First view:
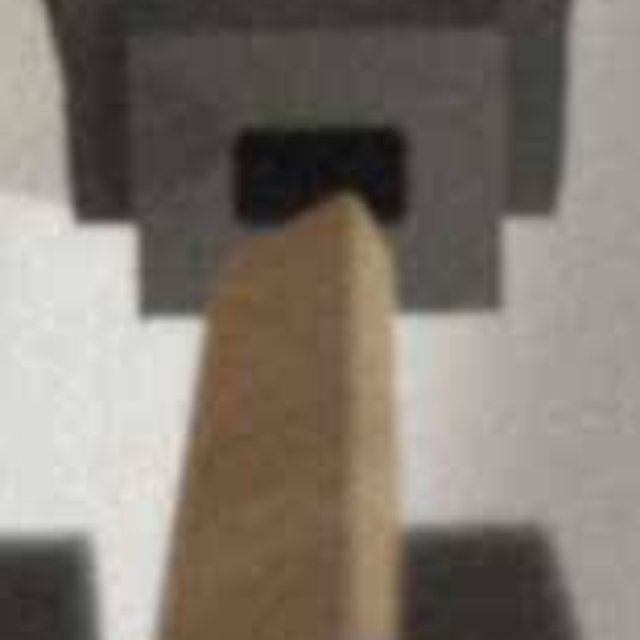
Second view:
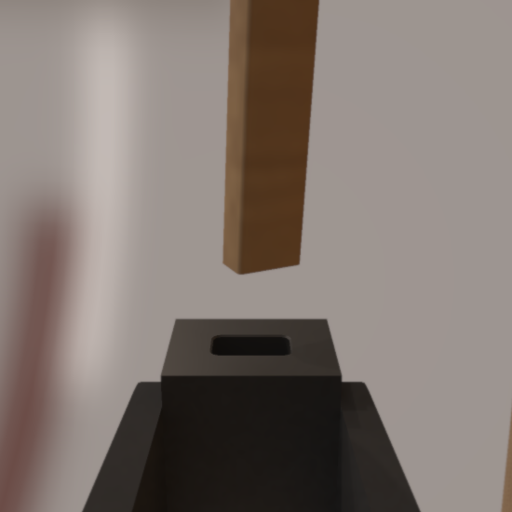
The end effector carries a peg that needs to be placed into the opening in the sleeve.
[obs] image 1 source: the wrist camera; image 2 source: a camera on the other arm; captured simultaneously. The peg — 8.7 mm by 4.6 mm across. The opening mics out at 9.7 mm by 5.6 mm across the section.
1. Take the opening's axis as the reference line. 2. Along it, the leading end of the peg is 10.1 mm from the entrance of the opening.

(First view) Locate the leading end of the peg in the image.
[301, 267]
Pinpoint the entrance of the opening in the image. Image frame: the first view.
[318, 176]
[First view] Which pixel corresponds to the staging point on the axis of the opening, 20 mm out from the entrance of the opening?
[331, 299]
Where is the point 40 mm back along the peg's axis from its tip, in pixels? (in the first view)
[283, 556]
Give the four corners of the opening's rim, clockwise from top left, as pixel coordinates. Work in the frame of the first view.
[229, 129], [406, 126], [406, 223], [231, 226]
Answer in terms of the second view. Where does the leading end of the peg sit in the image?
[261, 263]
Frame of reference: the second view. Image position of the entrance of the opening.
[251, 344]
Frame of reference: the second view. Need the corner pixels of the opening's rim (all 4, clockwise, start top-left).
[213, 335], [289, 335], [291, 354], [211, 354]
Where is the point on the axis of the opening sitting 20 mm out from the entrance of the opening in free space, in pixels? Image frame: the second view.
[251, 185]
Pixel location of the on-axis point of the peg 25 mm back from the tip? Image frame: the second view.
[272, 46]
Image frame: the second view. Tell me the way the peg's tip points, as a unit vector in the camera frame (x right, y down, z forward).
[-0.04, 0.92, 0.38]
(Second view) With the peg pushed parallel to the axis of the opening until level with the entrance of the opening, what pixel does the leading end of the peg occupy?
[260, 338]
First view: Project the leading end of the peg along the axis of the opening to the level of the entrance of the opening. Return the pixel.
[296, 207]
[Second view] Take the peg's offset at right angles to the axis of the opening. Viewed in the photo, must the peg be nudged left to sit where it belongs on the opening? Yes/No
Yes
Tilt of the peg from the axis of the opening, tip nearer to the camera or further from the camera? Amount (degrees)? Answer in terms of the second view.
Further, 3°
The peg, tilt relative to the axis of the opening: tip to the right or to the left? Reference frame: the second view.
Left
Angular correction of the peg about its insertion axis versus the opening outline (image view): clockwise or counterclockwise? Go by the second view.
clockwise
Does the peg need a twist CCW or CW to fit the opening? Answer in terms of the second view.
It needs a 30° twist CW.
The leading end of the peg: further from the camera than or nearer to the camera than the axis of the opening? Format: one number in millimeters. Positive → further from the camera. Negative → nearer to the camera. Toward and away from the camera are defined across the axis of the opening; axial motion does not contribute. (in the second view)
+1.8
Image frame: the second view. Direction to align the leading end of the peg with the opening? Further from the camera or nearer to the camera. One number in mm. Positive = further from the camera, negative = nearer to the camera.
-1.8
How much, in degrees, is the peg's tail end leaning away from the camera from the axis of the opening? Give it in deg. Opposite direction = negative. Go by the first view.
-3
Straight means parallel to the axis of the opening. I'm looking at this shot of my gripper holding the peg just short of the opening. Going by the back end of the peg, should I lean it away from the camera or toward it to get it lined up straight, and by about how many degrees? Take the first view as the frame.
Away from the camera, 3°
